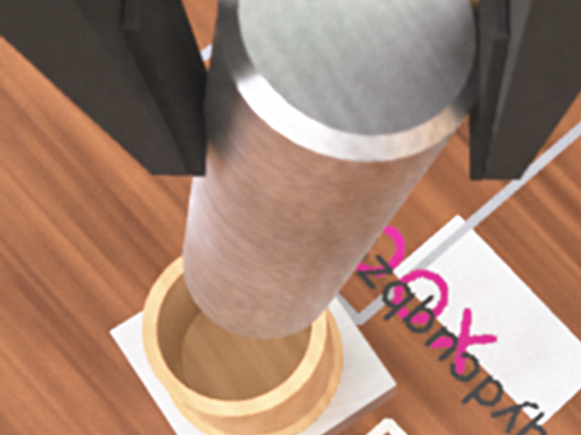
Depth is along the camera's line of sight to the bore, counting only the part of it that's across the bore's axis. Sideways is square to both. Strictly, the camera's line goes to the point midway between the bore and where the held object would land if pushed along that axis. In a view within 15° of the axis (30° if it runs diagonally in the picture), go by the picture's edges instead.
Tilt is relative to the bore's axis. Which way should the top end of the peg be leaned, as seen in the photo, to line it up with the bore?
Left
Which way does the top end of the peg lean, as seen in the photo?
Right
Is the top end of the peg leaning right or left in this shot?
Right.
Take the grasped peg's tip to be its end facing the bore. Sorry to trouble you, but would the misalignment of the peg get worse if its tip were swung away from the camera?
Yes
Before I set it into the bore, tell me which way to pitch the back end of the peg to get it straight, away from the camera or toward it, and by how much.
Away from the camera by 7.6°
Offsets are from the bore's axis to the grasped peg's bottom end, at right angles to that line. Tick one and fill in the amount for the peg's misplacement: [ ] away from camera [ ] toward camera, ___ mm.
Away from camera, 1.4 mm
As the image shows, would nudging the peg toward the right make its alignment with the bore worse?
Yes
